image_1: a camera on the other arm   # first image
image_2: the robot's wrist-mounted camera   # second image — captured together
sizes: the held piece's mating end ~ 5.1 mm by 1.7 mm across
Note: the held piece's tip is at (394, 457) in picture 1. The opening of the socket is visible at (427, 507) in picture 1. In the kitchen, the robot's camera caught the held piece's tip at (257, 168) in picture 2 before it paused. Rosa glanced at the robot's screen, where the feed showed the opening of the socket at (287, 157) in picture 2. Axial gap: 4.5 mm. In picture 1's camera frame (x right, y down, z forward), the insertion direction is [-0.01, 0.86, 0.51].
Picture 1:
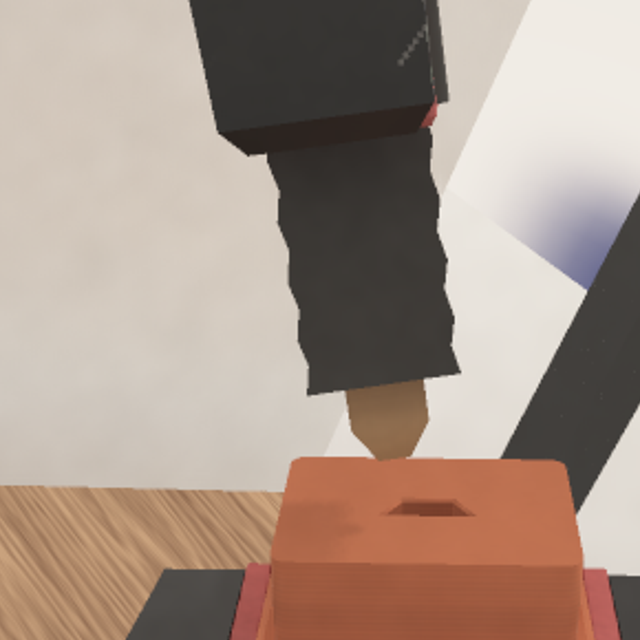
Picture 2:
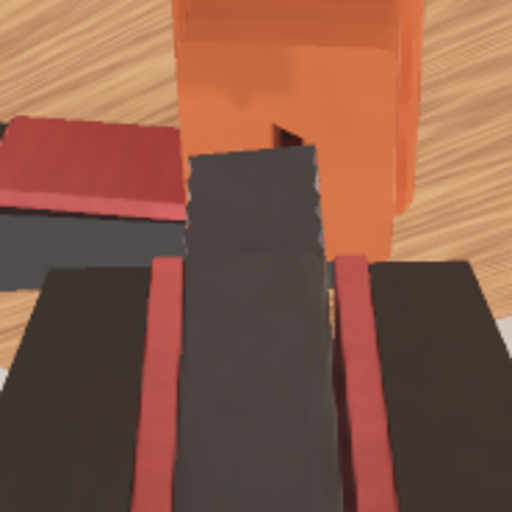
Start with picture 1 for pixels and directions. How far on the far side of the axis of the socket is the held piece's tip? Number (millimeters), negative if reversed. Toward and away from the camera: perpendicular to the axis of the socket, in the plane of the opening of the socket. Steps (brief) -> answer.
Picture 1: leading end at (394, 457), socket at (427, 507)
Picture 2: leading end at (257, 168), socket at (287, 157)
Let g be the gap along the axis, d the offset away from picture 1's camera, and s the offset to the right in picture 1
s ≈ -2.2 mm
In picture 1 it looks 3.2 mm out along the axis: 0.89 g + 0.45 d + 0.01 s = 3.2
In picture 2 it looks -2.0 mm across the axis (right is positive): 0.99 d + 0.16 s = -2.0
Solving: g = 4.5 mm, d = -1.7 mm
=> -1.7
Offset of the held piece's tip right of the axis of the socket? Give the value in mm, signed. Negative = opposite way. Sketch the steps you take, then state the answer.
Leading end at (394, 457), socket at (427, 507)
Gap along the axis ≈ 4.5 mm
Pushed straight in, it lands at (394, 518)
Its miss has a component of 32.9 px left
Scale that way ≈ 14.62 px/mm
Offset = 32.9 / 14.62 = 2.3 mm
=> -2.3
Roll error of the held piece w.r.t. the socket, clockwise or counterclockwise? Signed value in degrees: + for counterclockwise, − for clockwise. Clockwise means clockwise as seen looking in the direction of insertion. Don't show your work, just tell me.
5
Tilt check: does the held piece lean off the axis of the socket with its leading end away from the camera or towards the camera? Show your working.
If it were straight, the held piece would be seen about 66° from end-on
It's seen about 73° from end-on
Its rear end leans 73 - 66 = 7° away from the camera, so its leading end points towards the camera
=> towards
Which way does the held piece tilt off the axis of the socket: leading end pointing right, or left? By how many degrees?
8° right
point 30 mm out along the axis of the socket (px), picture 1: (434, 38)
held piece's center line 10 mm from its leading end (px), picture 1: (372, 306)
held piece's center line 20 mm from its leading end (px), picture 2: (260, 322)
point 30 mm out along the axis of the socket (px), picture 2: (240, 445)
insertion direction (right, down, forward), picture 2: [0.09, -0.65, 0.75]
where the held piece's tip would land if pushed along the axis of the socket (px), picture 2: (264, 132)
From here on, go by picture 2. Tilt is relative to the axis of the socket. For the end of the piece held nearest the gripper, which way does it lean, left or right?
right
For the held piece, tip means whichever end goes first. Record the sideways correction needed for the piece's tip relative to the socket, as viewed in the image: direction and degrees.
Right, 6°
